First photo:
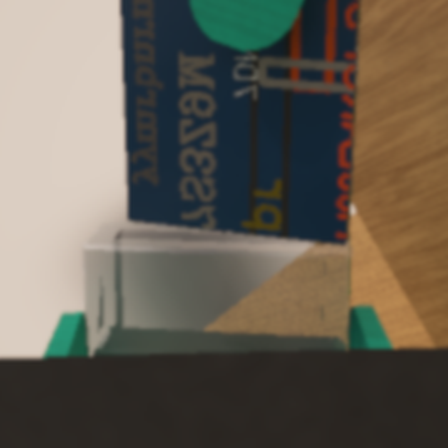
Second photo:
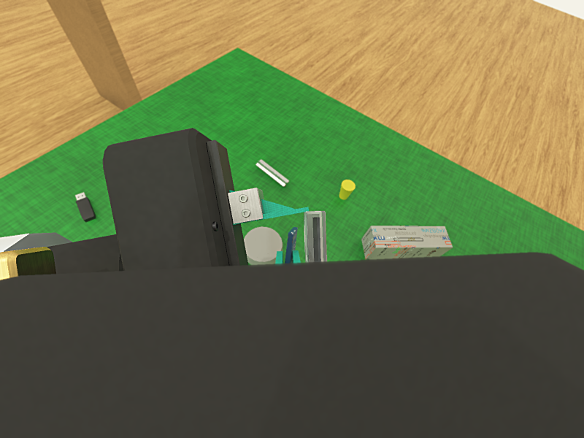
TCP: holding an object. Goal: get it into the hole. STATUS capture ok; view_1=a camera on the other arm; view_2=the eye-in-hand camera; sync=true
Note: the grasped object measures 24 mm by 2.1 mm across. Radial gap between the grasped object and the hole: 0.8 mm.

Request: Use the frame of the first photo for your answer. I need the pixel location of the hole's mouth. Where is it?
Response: [220, 237]
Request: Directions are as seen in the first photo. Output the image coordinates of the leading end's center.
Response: [236, 230]
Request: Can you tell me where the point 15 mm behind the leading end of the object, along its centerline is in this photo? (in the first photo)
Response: [237, 93]
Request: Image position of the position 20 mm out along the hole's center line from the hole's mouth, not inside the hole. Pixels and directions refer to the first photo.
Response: [220, 73]
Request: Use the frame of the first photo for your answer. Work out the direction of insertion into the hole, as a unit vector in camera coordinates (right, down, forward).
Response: [-0.01, 0.97, 0.24]
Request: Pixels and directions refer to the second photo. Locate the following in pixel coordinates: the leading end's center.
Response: [292, 250]
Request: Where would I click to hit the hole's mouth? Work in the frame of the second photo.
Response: [316, 241]
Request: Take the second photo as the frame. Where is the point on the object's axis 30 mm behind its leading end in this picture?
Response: [287, 262]
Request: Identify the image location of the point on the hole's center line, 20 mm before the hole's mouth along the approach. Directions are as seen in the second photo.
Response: [322, 246]
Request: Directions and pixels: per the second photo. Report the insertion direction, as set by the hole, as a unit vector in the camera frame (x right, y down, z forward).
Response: [-0.04, -0.03, 1.00]
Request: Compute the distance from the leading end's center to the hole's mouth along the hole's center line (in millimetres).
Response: 5 mm
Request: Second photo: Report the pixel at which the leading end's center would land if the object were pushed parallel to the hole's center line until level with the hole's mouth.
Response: [292, 249]
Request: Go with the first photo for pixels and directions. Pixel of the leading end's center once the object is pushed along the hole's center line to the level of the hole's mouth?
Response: [236, 274]
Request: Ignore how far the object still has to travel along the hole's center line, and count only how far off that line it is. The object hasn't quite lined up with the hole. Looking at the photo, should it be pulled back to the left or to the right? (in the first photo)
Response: It should be pulled back to the left.
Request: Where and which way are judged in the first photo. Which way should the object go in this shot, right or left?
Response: It should go left.
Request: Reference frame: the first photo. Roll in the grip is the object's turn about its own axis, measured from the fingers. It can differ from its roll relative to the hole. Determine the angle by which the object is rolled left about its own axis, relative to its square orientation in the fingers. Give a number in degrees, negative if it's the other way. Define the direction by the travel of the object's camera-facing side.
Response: 9
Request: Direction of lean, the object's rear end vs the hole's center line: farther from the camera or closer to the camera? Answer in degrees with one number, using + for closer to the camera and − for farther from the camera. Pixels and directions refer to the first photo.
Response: 5
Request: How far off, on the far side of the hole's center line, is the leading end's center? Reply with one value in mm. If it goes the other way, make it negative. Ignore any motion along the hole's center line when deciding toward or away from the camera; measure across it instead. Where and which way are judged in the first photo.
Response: -13
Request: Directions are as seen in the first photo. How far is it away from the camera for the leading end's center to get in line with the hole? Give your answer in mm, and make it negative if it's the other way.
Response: 13
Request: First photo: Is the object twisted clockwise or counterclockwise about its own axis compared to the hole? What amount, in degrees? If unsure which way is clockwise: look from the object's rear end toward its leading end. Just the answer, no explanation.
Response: Clockwise, 9°
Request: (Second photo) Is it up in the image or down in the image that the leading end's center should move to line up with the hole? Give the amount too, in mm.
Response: Up, 4 mm
